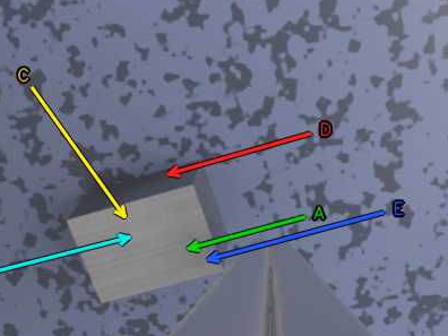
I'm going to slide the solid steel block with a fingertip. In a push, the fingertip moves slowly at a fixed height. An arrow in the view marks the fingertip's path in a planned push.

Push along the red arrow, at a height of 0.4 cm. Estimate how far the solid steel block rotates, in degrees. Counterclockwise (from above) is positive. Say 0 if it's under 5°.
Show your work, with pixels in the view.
The push goes from (309, 133) to (168, 173).
In the view, it goes mostly left.
The center of mass is at (152, 229). Projected to the push's height, it's at (156, 220).
The push's line passes above the center of mass.
Pushing left, above the center of mass, turns it counterclockwise.
Answer: 26
